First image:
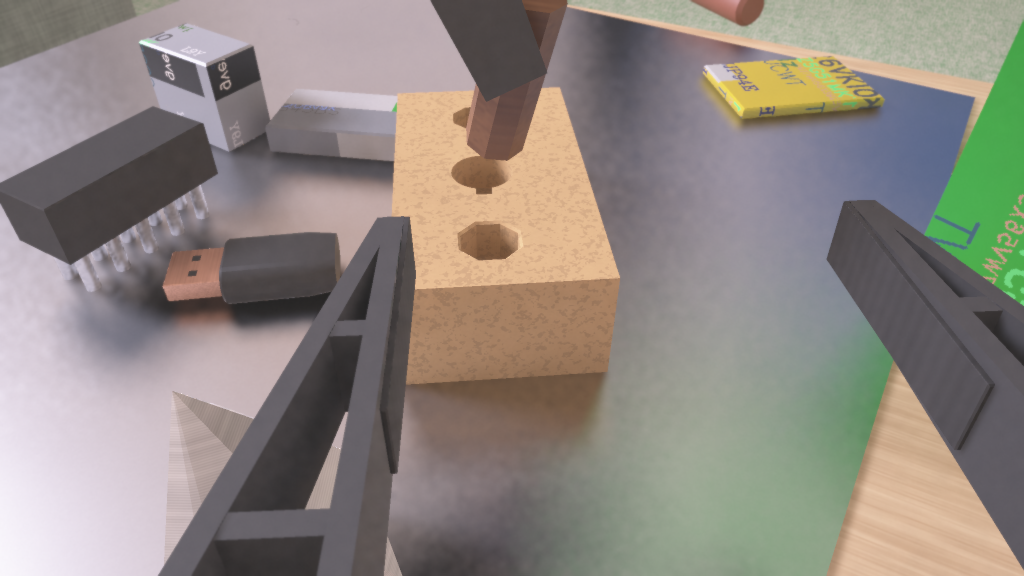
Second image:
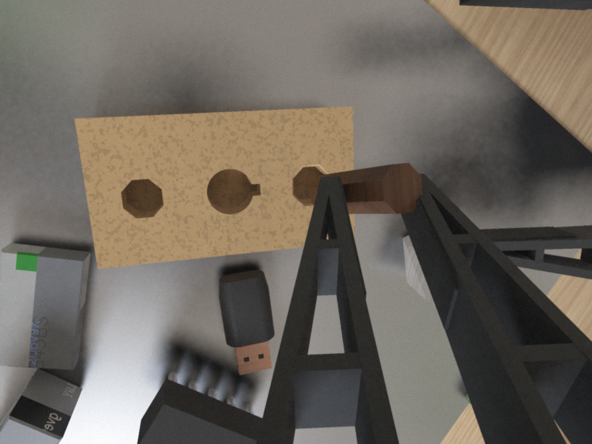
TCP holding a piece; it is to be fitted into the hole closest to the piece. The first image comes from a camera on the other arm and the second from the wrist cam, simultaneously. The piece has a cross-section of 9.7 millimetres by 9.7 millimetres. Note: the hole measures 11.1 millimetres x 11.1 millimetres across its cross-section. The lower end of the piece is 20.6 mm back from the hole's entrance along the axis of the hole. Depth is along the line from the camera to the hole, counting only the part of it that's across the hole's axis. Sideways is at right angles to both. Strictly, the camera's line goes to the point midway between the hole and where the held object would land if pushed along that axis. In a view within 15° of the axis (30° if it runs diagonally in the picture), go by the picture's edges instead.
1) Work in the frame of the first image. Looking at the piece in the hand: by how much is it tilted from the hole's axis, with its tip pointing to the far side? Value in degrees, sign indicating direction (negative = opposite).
+14

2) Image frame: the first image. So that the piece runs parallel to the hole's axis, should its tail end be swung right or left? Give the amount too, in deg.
11° left

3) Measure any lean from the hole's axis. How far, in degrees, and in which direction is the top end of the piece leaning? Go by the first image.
11° to the right

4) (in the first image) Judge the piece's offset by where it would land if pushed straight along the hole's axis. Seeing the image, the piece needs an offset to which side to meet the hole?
The left

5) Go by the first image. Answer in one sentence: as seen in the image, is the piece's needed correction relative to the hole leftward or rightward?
Its needed correction is leftward.

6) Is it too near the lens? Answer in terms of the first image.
No

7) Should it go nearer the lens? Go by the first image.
Yes
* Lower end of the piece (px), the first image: (494, 139)
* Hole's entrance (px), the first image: (490, 239)
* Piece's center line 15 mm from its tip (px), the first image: (512, 69)
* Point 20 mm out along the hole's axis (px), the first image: (488, 146)
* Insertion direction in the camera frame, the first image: [0.00, 0.76, 0.65]
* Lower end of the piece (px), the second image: (327, 193)
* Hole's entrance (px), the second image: (311, 185)
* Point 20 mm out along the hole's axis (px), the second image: (331, 197)
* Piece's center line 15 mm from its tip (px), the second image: (361, 191)
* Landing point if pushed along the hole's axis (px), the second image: (307, 182)
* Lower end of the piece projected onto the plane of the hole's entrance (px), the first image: (494, 235)

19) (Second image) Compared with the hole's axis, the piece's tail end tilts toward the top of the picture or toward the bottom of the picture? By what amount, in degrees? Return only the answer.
17° up

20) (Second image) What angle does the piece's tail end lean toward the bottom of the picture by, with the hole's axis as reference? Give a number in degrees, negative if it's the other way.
-17
